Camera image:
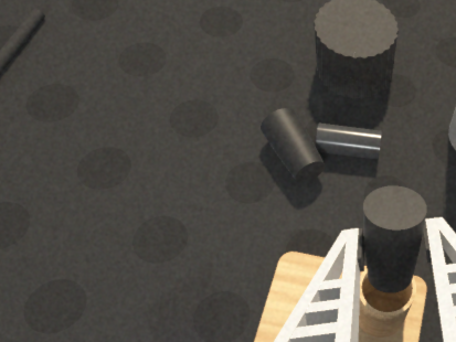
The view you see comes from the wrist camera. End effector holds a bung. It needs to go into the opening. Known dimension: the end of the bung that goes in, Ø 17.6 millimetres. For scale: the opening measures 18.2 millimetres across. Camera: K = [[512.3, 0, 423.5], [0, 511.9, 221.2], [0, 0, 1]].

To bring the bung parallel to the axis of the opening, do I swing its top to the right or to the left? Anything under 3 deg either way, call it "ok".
right
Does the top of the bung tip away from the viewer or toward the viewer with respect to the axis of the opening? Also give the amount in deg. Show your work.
If it were straight, the bung would be seen about 20° from end-on
It's seen about 39° from end-on
Its top leans 39 - 20 = 19° away from the viewer, so its tip points toward the viewer
Answer: 19 deg away
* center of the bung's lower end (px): (390, 274)
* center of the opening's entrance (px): (387, 287)
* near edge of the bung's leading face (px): (384, 292)
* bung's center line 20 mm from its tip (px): (393, 234)
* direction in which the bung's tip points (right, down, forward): [-0.09, 0.70, 0.71]
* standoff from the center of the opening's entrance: 13.0 mm
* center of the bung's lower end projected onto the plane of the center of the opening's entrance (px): (387, 286)
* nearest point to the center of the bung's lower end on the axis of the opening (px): (390, 275)
